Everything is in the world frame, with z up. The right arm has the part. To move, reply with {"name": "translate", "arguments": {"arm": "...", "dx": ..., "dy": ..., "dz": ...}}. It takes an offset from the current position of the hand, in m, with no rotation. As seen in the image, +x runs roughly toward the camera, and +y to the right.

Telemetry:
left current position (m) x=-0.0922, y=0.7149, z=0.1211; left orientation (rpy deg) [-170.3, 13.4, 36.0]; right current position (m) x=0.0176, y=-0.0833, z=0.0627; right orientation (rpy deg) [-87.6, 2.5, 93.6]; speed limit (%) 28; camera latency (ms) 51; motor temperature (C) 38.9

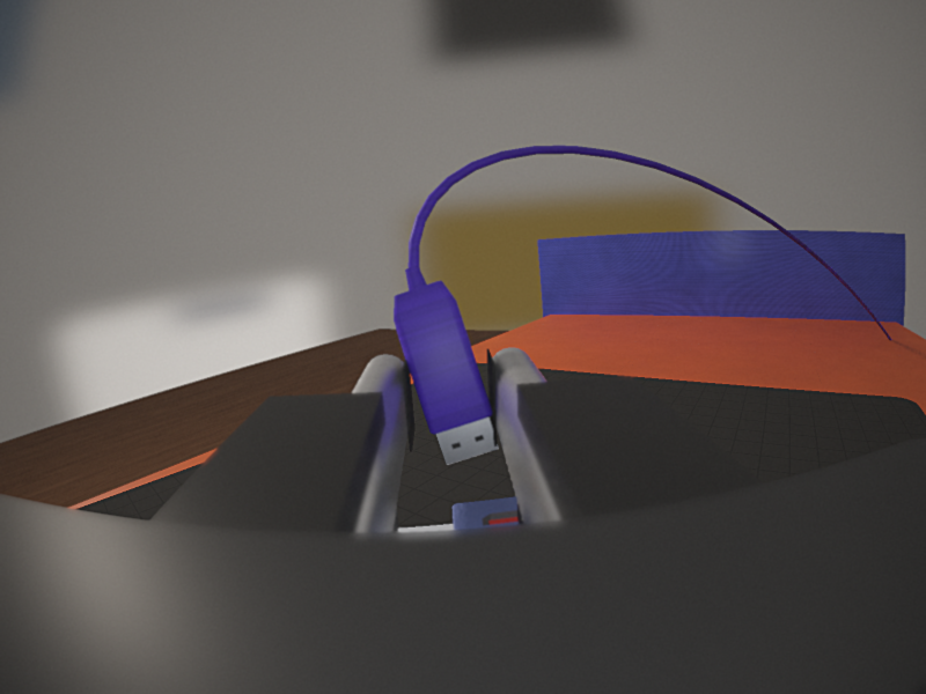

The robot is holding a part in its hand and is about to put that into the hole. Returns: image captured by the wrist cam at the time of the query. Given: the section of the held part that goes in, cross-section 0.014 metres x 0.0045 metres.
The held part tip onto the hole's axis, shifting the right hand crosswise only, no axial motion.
{"name": "translate", "arguments": {"arm": "right", "dx": 0.0162, "dy": 0.0086, "dz": 0.0000}}
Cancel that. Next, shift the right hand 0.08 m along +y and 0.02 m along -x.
{"name": "translate", "arguments": {"arm": "right", "dx": -0.0200, "dy": 0.0800, "dz": 0.0000}}
